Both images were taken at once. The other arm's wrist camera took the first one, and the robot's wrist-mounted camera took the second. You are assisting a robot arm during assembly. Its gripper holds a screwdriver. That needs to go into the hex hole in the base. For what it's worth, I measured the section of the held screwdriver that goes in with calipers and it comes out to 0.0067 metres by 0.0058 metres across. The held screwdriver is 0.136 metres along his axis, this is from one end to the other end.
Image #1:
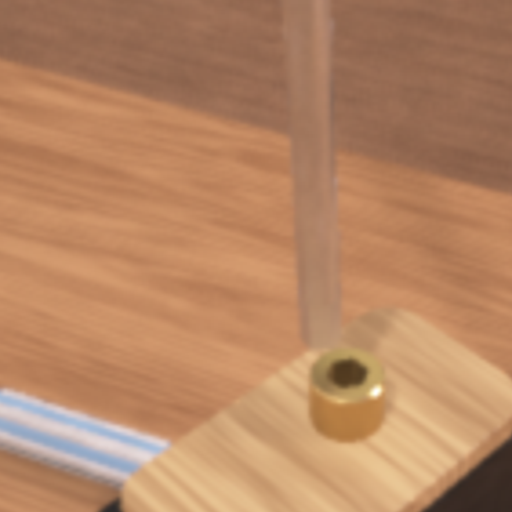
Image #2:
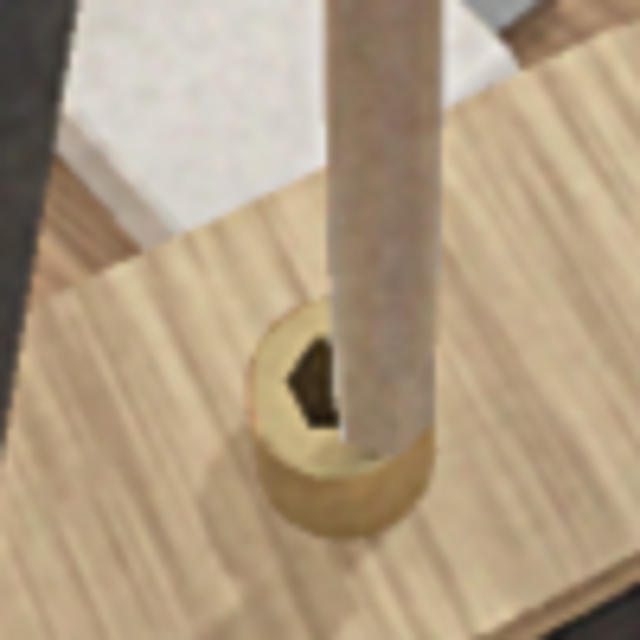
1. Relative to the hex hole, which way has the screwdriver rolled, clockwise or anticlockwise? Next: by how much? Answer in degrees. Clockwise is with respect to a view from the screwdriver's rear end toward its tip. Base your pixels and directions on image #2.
Clockwise, 15°

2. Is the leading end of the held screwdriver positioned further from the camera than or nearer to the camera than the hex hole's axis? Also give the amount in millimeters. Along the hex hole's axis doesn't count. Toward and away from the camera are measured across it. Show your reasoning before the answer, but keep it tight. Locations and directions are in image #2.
Image #2: tip at (384, 410), hex hole at (339, 382)
Image #1: tip at (321, 339), hex hole at (347, 373)
Let g be the gap along the axis, d the offset away from image #2's camera, and s the offset to the right in image #2
s ≈ 2.7 mm
In image #2 it looks -1.9 mm out along the axis: 0.46 g + 0.89 d - 0.01 s = -1.9
In image #1 it looks 5.1 mm out along the axis: 0.72 g - 0.64 d - 0.29 s = 5.1
Solving: g = 4.3 mm, d = -4.3 mm
=> Nearer, 4.3 mm

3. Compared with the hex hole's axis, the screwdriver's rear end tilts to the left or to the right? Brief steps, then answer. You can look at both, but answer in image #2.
Tip at (384, 410)
30 mm back along its center line: (384, 159)
If it were straight, that would be at (364, 156)
The difference has a component of 19.0 px to the right
At about 17.41 px/mm, that's 19.0 / 17.41 = 1.1 mm
Its rear end leans asin(1.1 / 30) = 2° that way, so its tip points to the left
=> Right

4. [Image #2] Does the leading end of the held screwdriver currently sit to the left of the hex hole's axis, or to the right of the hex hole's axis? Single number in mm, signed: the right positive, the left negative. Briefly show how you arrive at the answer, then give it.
Tip at (384, 410), hex hole at (339, 382)
Gap along the axis ≈ 4.4 mm
Pushed straight in, it lands at (386, 443)
Its miss has a component of 42.3 px to the right
Scale that way ≈ 15.52 px/mm
Offset = 42.3 / 15.52 = 2.7 mm
=> 2.7
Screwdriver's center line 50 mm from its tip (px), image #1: (309, 78)
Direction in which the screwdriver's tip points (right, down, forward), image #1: [0.03, 0.86, 0.50]
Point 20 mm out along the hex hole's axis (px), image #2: (324, 221)
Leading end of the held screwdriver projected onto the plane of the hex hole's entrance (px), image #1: (321, 359)
